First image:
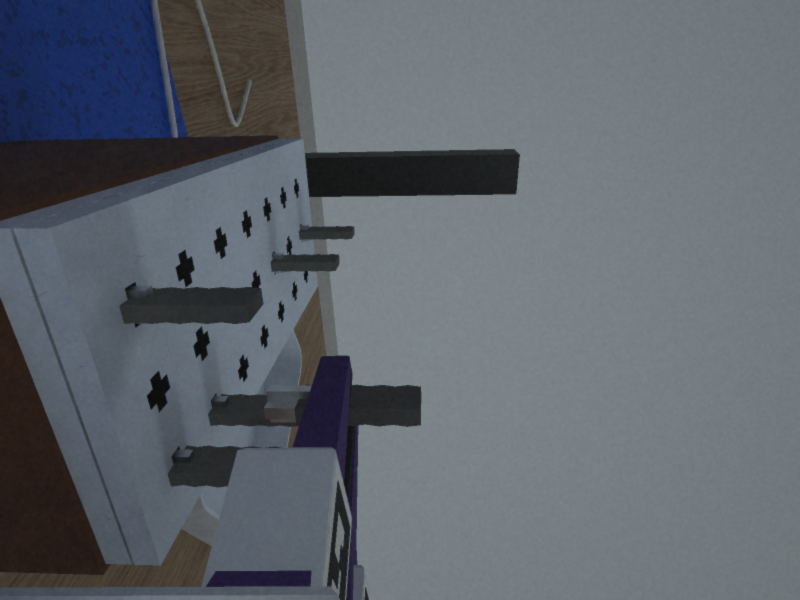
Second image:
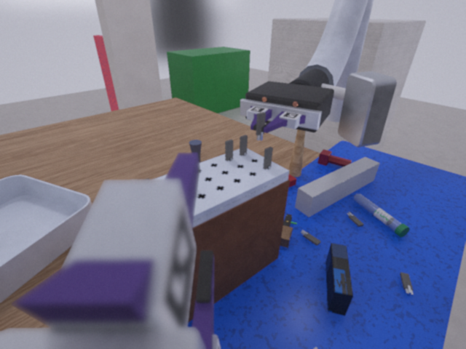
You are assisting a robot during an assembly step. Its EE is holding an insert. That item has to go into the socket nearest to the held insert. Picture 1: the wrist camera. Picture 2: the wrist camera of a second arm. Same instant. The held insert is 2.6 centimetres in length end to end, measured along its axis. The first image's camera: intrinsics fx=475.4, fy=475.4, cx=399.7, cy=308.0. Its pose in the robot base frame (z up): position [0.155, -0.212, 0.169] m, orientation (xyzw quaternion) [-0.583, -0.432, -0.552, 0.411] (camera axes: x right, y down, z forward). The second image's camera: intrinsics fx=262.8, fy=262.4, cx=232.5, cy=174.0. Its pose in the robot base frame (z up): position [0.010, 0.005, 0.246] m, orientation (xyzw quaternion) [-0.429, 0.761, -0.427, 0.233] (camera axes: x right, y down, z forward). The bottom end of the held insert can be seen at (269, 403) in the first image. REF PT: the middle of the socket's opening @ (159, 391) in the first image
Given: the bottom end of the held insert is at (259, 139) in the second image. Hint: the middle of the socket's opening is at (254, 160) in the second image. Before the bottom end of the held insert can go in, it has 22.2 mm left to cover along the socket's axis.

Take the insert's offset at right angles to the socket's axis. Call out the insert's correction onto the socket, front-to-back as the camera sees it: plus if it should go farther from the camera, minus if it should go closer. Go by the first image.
+3.9 mm
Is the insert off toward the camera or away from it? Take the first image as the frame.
toward
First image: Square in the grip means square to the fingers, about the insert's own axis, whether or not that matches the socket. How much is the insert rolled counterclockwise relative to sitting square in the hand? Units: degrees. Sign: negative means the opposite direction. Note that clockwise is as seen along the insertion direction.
-25
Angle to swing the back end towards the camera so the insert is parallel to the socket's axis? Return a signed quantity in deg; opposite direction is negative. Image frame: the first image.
0
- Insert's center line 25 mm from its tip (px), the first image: (414, 405)
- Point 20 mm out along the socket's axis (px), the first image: (265, 392)
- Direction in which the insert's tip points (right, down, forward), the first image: [-1.00, 0.00, 0.05]
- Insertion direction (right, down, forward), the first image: [-1.00, 0.00, 0.05]
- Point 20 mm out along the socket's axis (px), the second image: (255, 142)
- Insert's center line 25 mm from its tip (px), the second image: (261, 114)
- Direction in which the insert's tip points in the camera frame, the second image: [-0.01, 0.85, 0.53]
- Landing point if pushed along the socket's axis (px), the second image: (258, 159)
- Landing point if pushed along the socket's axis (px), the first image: (145, 402)
